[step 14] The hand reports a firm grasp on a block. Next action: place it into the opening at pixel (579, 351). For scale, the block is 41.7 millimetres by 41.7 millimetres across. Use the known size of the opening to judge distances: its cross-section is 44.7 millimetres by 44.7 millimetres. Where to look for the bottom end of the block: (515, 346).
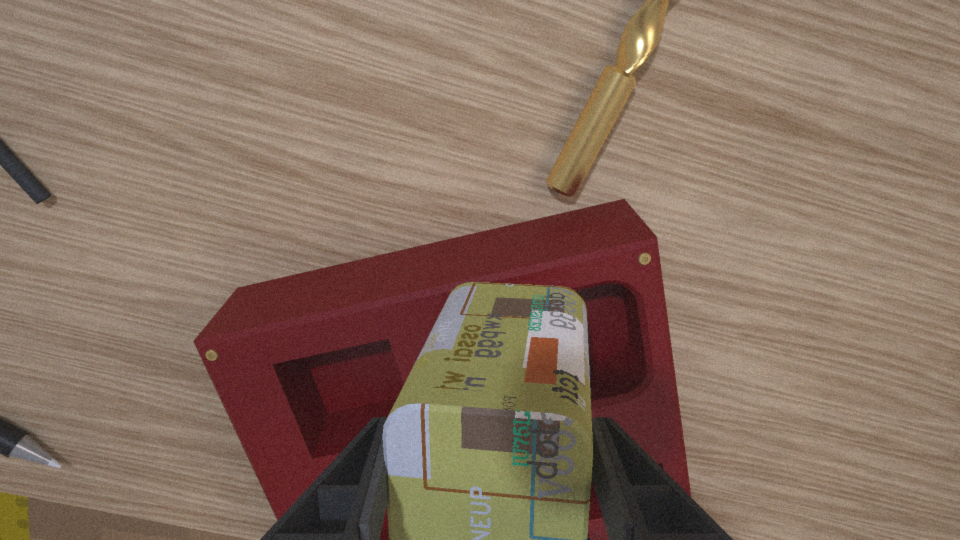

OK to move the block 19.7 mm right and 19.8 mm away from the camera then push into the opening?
No. Tilt the block's rear end 8° right and 5° away from the camera, pivoting on its tip. Turn it 13° counterclockwise, as seen from its rear end. Then make that move, and guide it straight in.
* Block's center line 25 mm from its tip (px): (507, 388)
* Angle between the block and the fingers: 9°
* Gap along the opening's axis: 21.1 mm
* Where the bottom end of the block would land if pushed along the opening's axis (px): (510, 315)
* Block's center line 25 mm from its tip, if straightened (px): (522, 392)
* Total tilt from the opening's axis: 10°
